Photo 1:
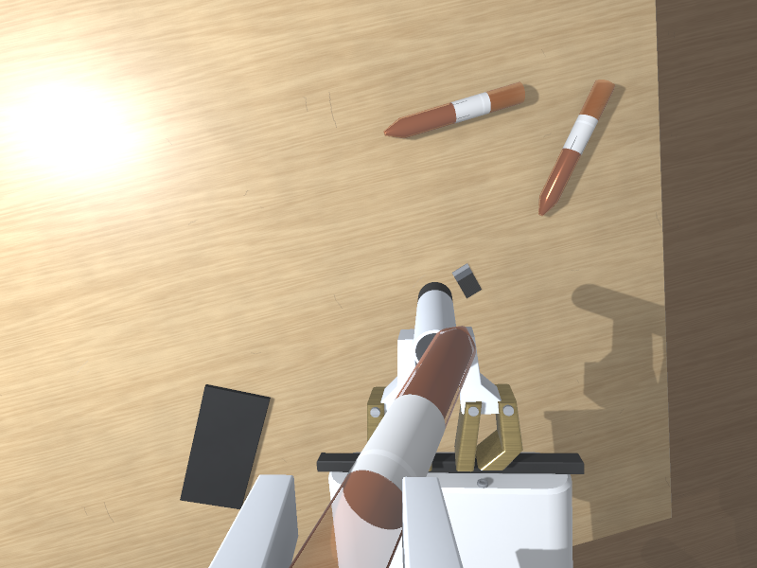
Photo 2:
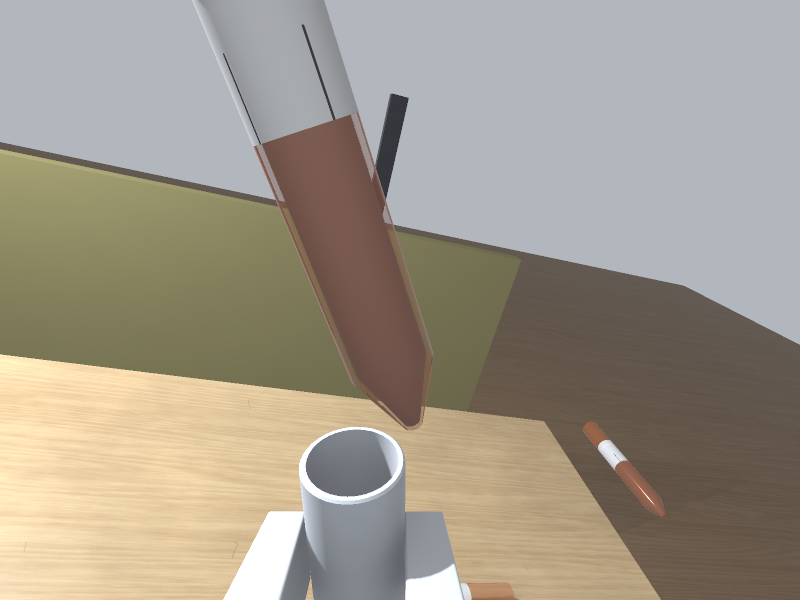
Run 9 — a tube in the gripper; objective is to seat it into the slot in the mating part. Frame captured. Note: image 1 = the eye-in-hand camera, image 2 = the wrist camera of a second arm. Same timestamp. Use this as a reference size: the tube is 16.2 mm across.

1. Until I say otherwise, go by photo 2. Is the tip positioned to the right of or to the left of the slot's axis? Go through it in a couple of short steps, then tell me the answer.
Tip at [413, 423], slot at [352, 459]
Gap along the axis ≈ 0.7 mm
Pushed straight in, it lands at [413, 426]
Its miss has a component of 60.8 px right
Scale that way ≈ 5.22 px/mm
Offset = 60.8 / 5.22 = 11.6 mm
Answer: Right

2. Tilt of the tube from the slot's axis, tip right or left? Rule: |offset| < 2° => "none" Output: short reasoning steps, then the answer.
Tip at [413, 423]
50 mm back along its center line: [324, 178]
If it were straight, that would be at [416, 163]
The difference has a component of 92.4 px left
At about 6.43 px/mm, that's 92.4 / 6.43 = 14.4 mm
Its back end leans asin(14.4 / 50) = 17° that way, so its tip points right
Answer: Right

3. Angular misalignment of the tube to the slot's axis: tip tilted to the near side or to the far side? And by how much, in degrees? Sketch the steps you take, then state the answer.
If it were straight, the tube would be seen about 52° from end-on
It's seen about 51° from end-on
Its back end leans 52 - 51 = 1° to the near side, so its tip points to the far side
Answer: 1° to the far side

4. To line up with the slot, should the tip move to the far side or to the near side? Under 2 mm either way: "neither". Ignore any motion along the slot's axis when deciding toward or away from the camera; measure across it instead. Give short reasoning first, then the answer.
Photo 2: tip at [413, 423], slot at [352, 459]
Photo 1: tip at [462, 330], slot at [435, 351]
Let g be the gap along the axis, d the offset away from photo 2's camera, and s the offset to the right in photo 2
s ≈ 11.6 mm
In photo 2 it looks 5.7 mm out along the axis: 0.74 g + 0.67 d - 0.06 s = 5.7
In photo 1 it looks -8.5 mm out along the axis: 0.45 g - 0.89 d - 0.08 s = -8.5
Solving: g = 0.6 mm, d = 8.8 mm
Answer: Near side
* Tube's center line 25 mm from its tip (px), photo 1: [446, 361]
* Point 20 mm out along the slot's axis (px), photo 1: [436, 376]
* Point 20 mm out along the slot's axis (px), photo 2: [347, 364]
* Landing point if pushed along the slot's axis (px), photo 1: [462, 329]

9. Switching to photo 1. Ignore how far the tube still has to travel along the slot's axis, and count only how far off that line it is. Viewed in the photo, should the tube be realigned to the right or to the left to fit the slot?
Left

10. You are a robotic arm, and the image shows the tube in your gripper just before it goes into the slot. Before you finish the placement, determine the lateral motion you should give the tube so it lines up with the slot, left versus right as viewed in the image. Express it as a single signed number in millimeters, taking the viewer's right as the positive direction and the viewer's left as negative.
-11.5 mm
